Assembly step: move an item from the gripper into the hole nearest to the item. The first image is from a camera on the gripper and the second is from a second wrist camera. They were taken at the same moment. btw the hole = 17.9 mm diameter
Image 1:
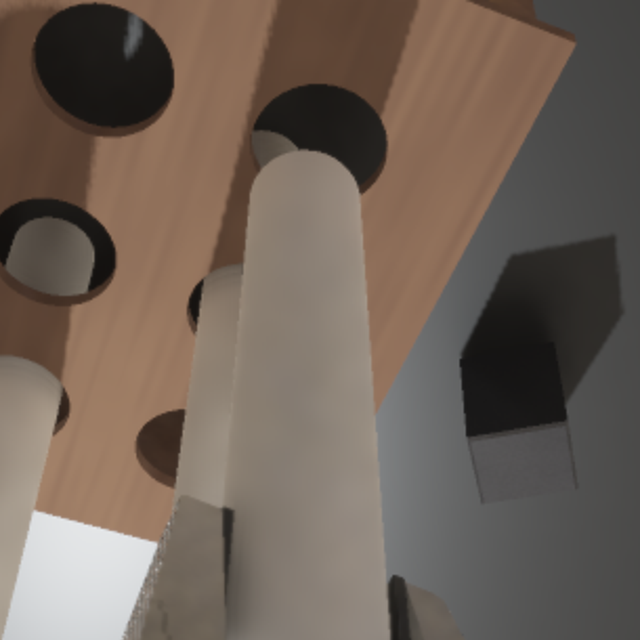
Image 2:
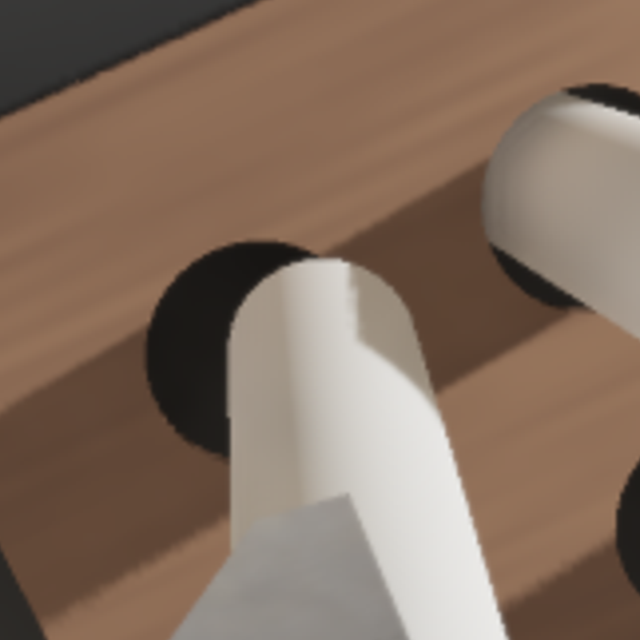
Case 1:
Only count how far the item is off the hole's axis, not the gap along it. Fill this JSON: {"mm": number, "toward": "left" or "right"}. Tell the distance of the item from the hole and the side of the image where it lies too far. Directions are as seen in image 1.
{"mm": 1.5, "toward": "left"}

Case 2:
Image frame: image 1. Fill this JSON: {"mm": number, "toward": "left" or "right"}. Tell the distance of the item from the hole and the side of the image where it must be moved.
{"mm": 1.5, "toward": "right"}

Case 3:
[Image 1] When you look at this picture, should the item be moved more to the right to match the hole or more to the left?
right

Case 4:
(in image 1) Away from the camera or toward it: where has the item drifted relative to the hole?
Away from it

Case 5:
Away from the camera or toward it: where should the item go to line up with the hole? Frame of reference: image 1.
Toward it

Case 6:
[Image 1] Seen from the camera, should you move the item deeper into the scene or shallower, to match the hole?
Shallower

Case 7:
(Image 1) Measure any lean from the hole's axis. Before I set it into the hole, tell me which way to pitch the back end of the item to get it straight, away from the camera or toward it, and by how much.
Away from the camera by 8°
